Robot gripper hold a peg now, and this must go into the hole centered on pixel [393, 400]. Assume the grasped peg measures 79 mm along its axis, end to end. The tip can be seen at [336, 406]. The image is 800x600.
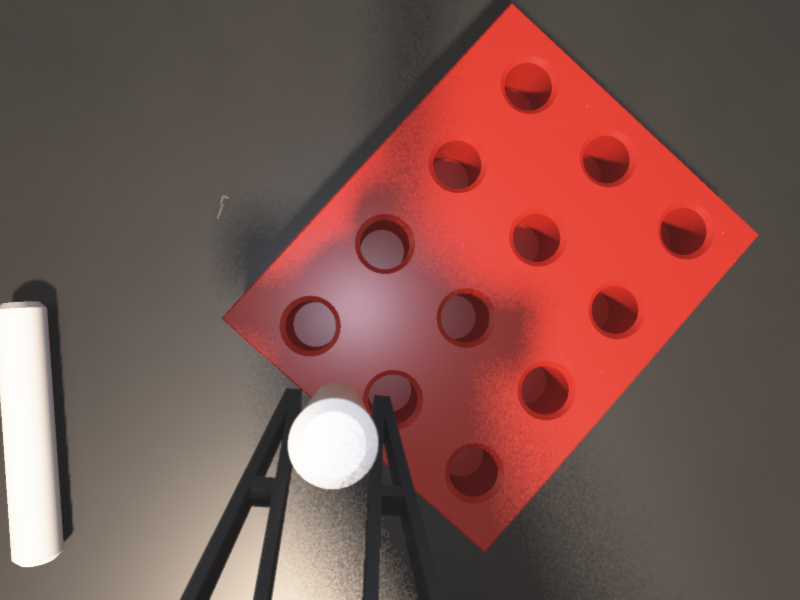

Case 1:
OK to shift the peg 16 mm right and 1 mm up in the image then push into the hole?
Not yet. Tilt the peg's back end 5 degrees down in the image, pivoting on its tip. Then make that move, and guide it straight in.
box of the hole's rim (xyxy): [368, 375, 417, 425]
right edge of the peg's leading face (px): [354, 406]
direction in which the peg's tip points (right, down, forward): [-0.10, 0.10, 0.99]
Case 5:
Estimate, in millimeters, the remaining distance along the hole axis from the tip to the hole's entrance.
Unclear when looking along the axis: roughly 0 to 5 mm. A look from the side would settle it.
